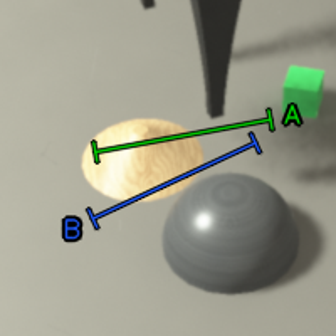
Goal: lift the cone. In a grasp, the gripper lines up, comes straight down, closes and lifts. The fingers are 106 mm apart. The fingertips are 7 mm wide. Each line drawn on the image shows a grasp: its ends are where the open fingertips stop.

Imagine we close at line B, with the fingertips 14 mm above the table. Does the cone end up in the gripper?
No.
